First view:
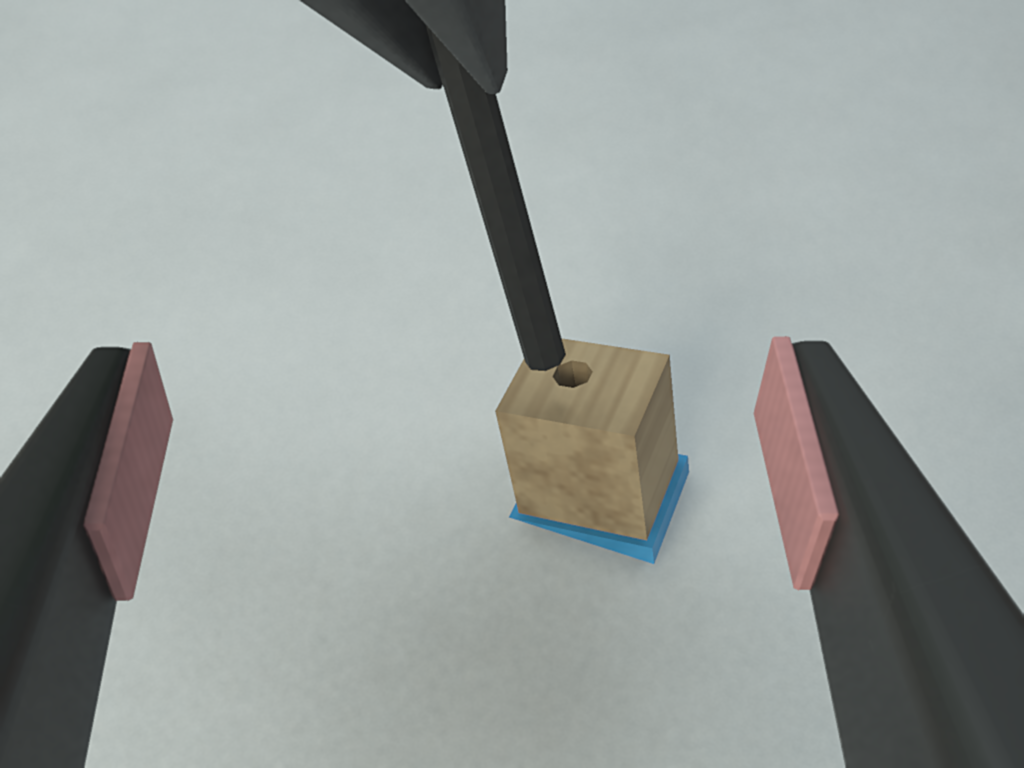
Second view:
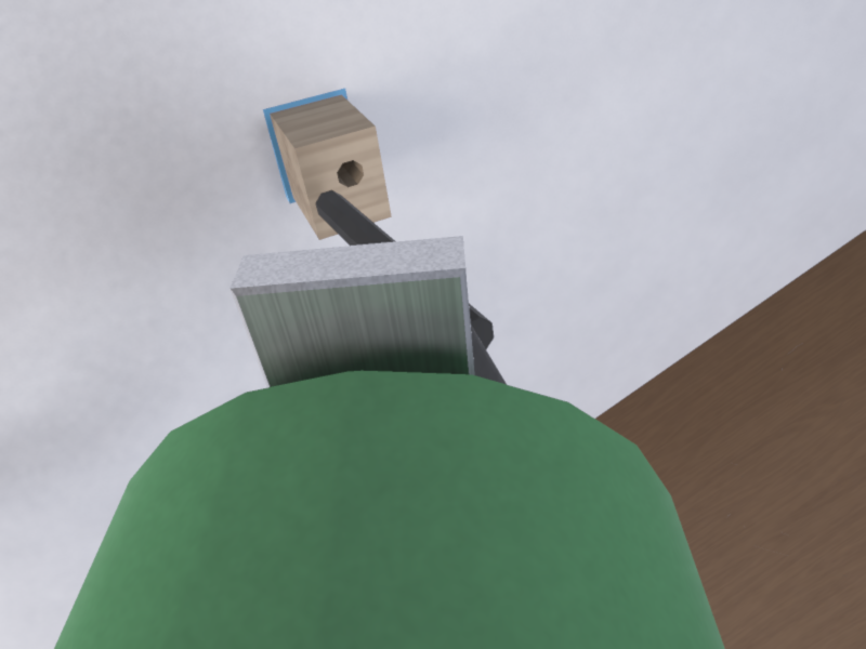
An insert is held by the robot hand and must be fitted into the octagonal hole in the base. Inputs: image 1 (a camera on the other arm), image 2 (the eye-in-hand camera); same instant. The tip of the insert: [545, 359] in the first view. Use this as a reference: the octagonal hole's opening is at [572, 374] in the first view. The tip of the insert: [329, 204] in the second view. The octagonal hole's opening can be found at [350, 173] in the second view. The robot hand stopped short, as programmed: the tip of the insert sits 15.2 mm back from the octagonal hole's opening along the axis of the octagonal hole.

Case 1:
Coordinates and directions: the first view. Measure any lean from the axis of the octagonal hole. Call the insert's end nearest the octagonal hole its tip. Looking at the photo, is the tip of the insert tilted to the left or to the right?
To the right.

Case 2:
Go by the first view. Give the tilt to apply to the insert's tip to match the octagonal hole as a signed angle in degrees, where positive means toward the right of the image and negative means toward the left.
-5°

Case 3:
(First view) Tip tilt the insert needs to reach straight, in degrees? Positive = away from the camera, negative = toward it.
+6°

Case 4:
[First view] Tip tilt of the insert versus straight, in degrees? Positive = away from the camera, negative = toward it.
-6°

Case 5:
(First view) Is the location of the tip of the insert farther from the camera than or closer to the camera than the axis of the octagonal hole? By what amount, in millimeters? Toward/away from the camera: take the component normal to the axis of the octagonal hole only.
closer, 10.4 mm

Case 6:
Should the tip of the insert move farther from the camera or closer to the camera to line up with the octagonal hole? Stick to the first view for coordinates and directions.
farther
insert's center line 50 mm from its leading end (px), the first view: [486, 148]
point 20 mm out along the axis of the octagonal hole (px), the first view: [561, 306]
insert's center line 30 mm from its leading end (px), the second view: [365, 237]
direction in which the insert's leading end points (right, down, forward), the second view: [-0.44, -0.43, 0.79]
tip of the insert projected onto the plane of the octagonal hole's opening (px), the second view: [315, 184]
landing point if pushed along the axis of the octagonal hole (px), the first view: [554, 409]

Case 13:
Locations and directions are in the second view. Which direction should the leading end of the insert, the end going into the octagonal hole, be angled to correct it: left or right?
right

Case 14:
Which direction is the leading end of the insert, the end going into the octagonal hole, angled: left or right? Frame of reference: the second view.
left
